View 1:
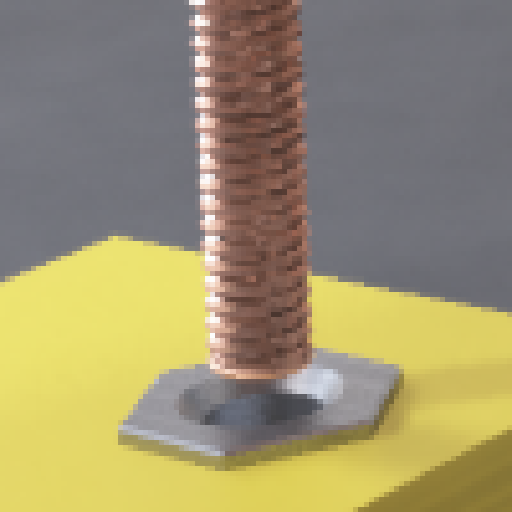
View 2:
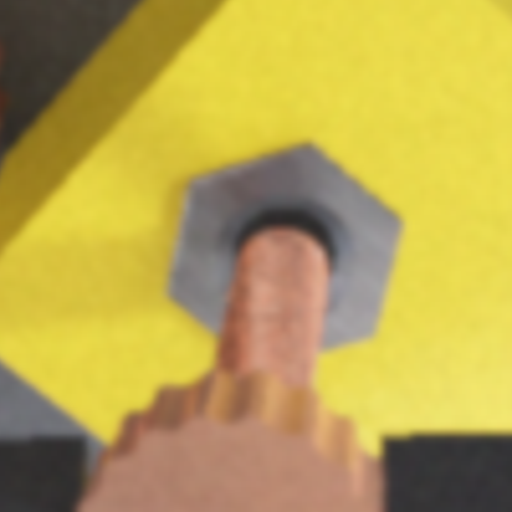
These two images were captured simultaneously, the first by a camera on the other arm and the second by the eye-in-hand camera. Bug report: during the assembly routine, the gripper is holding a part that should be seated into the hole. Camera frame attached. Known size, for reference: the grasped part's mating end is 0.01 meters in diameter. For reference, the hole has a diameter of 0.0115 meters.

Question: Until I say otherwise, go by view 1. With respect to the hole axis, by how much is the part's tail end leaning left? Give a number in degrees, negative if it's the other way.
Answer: -4

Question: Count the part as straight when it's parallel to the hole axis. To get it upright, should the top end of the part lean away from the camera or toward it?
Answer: away

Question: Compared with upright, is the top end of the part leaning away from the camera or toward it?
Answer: toward
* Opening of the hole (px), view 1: [261, 394]
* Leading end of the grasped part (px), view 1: [261, 362]
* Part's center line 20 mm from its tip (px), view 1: [252, 152]
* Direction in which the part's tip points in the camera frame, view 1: [0.03, 0.98, 0.19]
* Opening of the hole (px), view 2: [284, 262]
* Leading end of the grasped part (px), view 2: [281, 272]
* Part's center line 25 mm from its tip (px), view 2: [265, 359]
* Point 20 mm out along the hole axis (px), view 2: [287, 335]
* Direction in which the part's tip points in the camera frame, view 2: [0.12, -0.37, 0.92]
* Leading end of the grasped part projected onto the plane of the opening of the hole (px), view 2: [281, 261]
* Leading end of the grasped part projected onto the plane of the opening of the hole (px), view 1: [264, 394]

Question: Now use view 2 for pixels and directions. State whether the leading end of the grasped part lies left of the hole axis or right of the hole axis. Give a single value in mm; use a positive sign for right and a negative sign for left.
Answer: -0.3

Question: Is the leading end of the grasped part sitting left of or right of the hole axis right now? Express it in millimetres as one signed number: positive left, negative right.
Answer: 0.3
